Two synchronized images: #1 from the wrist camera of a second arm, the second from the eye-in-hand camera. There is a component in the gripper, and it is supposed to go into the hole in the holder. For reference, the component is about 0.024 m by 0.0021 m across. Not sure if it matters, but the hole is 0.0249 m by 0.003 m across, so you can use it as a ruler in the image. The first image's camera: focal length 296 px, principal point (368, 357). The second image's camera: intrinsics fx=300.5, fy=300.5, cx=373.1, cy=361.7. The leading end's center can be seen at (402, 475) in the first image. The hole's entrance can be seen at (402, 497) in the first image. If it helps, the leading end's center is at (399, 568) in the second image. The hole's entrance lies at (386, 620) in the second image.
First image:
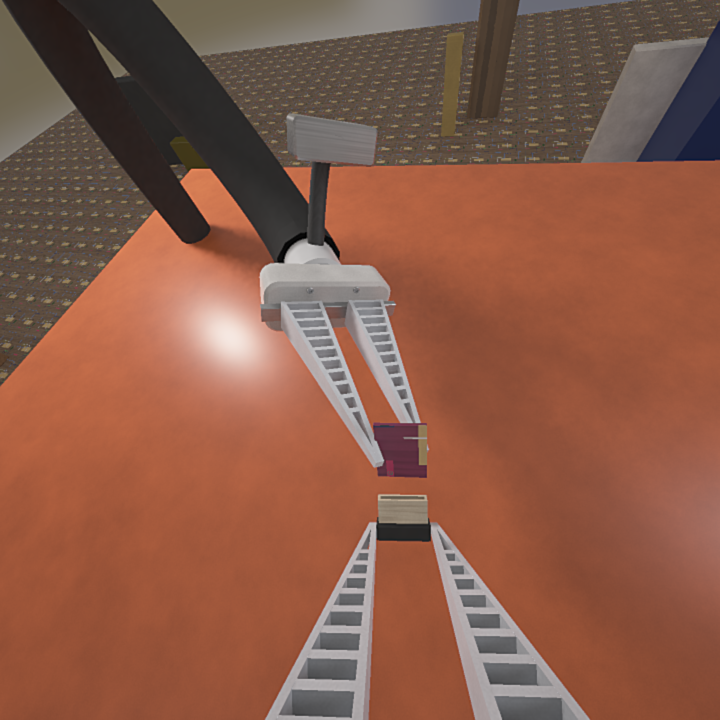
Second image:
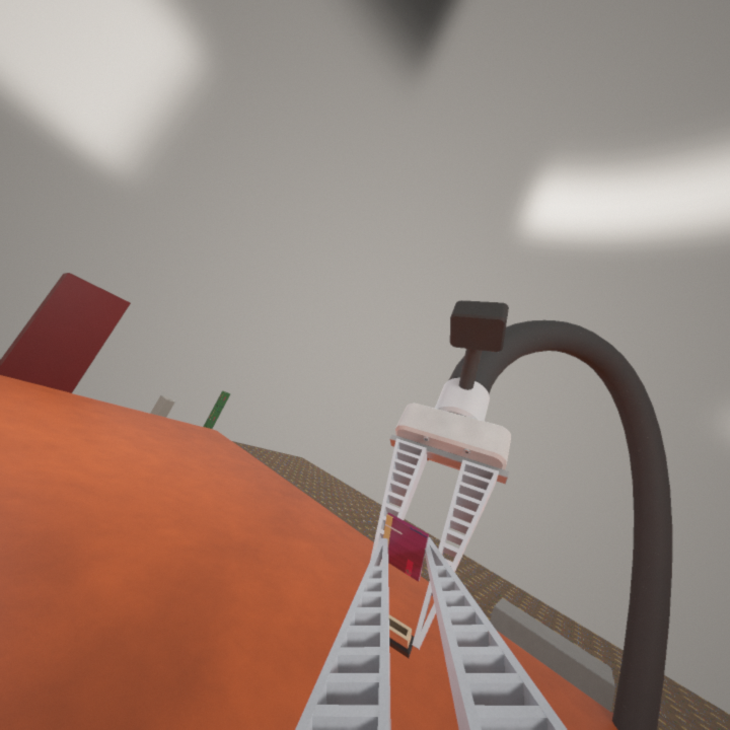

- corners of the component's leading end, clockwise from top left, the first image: (378, 473), (426, 474), (426, 478), (377, 476)
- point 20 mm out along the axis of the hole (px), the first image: (401, 464)
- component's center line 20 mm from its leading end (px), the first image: (400, 444)
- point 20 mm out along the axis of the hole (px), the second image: (385, 606)
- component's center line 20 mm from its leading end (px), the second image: (404, 541)
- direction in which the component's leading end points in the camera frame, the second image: [-0.11, 0.95, 0.30]
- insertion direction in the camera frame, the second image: [0.06, 0.84, 0.55]
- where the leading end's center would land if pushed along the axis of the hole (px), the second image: (399, 586)
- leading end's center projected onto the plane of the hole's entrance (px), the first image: (403, 519)
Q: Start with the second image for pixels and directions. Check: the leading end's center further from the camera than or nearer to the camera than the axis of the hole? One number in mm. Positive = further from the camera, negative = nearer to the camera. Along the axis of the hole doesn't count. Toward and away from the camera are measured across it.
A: +16
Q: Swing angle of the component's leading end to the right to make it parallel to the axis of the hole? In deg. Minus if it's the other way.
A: +9
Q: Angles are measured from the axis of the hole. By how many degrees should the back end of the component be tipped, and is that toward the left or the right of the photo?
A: 9°, toward the left.
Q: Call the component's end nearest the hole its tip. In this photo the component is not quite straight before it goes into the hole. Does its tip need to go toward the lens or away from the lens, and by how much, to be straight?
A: Away from the lens, 15°
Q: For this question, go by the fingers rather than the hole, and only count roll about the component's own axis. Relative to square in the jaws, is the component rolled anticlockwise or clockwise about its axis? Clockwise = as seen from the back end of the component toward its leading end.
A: clockwise
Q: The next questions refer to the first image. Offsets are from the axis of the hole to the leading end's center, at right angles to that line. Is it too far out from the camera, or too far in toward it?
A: Too far in toward the camera, 18 mm.
